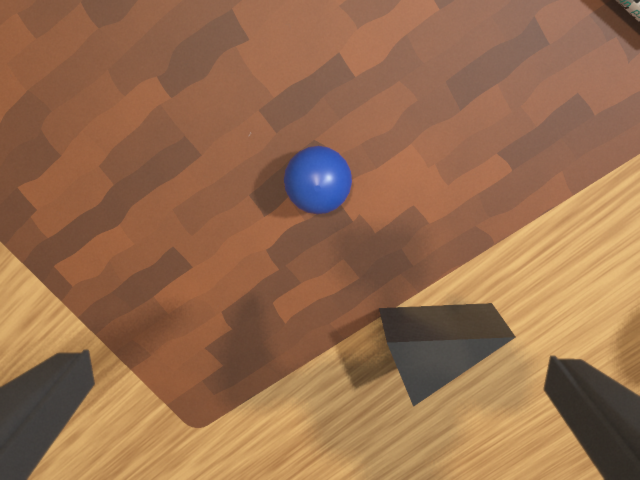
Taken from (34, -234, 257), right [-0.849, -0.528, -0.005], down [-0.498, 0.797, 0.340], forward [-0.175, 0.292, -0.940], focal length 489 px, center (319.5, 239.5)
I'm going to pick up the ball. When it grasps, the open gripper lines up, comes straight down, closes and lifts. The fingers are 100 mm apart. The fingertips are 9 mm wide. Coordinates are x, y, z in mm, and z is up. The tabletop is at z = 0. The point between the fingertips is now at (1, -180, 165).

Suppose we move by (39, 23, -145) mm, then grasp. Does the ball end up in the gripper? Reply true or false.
false

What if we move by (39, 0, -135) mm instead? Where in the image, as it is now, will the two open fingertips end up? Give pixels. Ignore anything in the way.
(141, 159) and (356, 161)

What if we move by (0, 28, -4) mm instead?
(54, 441) and (462, 446)

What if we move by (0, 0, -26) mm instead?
(134, 311) and (505, 315)

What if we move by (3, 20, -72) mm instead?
(149, 288) and (419, 291)

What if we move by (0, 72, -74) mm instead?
(103, 388) and (350, 391)

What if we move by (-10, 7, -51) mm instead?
(181, 304) and (488, 308)

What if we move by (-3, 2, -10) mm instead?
(116, 355) and (530, 360)
